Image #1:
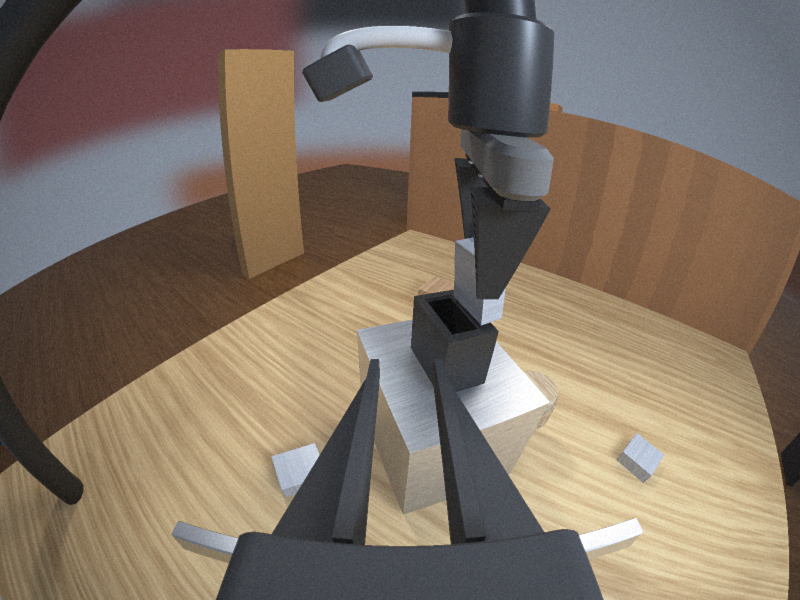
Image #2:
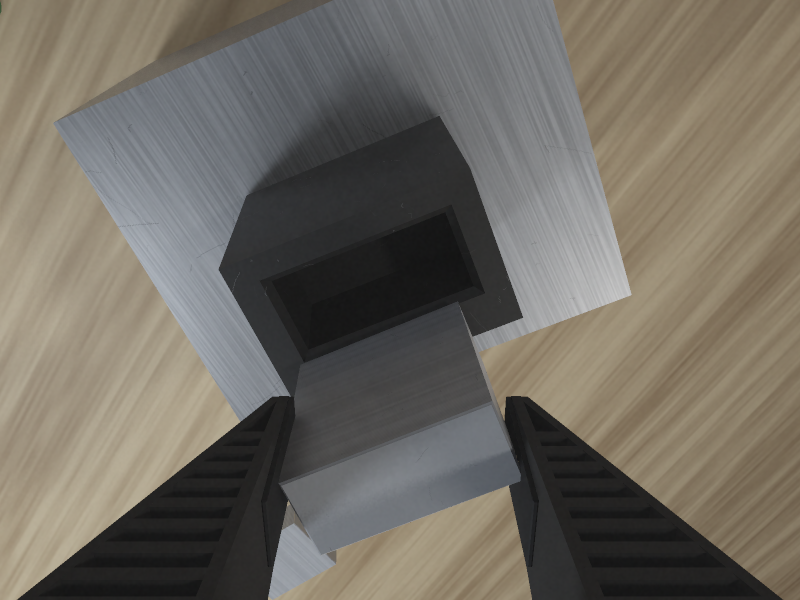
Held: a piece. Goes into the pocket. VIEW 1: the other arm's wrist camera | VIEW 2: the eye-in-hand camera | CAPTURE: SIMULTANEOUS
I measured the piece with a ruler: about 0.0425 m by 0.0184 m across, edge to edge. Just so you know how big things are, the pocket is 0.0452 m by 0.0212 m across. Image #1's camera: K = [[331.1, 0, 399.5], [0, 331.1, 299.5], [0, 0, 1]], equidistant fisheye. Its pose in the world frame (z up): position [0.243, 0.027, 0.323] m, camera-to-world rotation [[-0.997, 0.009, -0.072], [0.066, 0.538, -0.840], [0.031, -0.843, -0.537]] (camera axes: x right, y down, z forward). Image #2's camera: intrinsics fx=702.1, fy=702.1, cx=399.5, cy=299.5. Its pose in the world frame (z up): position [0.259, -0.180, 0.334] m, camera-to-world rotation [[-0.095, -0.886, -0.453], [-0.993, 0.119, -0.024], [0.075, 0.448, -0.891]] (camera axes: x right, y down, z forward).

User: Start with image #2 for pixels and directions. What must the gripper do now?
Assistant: Swing the piece's back end 5.6° farther from the camera, pivoting on its leading end. Shift the piece 2 mm left and 20 mm closer to the camera. Then push it straight in.

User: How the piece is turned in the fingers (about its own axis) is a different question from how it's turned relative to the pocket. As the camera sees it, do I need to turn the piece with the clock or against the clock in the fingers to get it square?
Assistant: with

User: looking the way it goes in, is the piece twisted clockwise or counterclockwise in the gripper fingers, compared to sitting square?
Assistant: counterclockwise
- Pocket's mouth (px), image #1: [451, 312]
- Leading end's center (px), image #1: [476, 307]
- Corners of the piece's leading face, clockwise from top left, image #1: [454, 297], [472, 292], [500, 318], [481, 325]
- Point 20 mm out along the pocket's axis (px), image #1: [454, 290]
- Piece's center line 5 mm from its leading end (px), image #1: [477, 302]
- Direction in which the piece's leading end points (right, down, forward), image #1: [0.07, 0.83, 0.56]
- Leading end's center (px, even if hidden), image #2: [392, 363]
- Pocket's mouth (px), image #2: [374, 287]
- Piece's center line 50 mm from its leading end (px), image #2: [403, 481]
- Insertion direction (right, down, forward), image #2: [-0.08, -0.45, 0.89]
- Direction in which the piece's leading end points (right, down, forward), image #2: [-0.05, -0.36, 0.93]
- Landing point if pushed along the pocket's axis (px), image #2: [391, 356]
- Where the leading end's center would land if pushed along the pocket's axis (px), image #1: [476, 310]

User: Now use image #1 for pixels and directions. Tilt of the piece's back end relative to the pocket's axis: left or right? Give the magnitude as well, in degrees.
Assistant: Left, 5.1°
